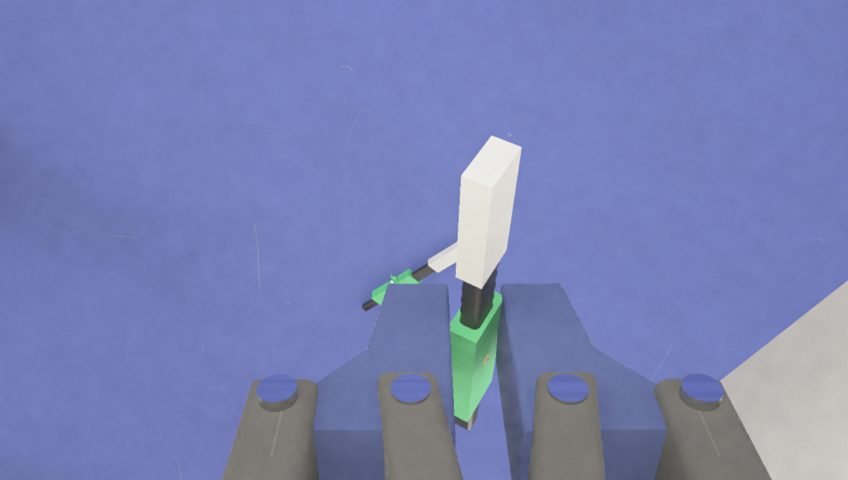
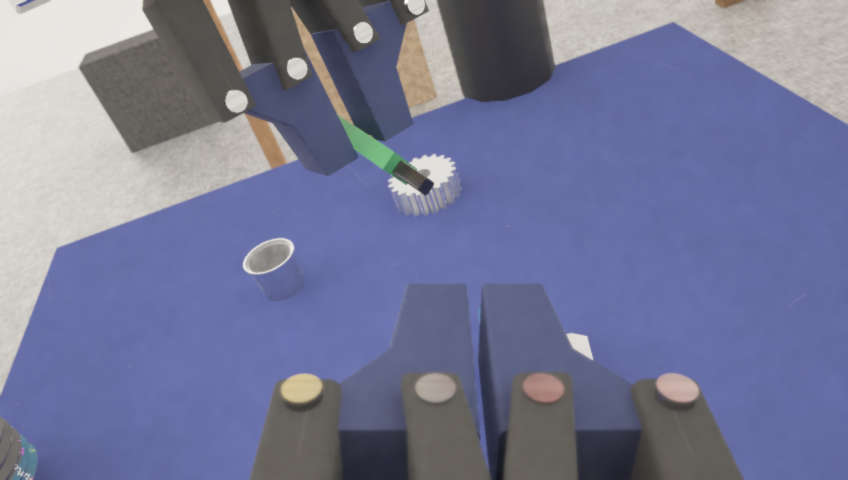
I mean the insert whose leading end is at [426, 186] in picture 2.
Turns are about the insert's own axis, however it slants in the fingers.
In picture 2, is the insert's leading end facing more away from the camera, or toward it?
toward

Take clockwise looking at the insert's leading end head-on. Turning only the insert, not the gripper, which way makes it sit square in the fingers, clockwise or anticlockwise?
clockwise

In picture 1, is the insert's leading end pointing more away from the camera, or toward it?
away

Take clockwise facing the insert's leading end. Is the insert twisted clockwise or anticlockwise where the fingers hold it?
anticlockwise

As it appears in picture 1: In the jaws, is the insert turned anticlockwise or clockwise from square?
clockwise
